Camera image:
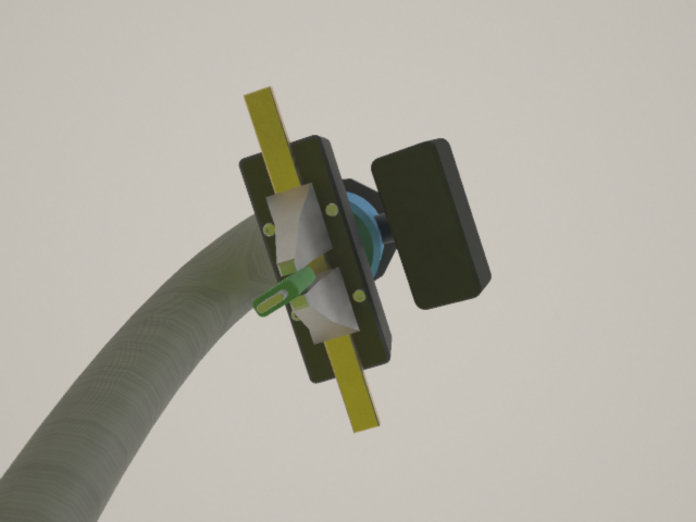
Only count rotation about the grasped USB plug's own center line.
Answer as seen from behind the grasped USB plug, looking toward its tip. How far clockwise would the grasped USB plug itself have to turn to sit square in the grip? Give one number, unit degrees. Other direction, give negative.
-15

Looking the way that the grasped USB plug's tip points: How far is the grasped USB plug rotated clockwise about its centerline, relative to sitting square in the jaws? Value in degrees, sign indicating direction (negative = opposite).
15
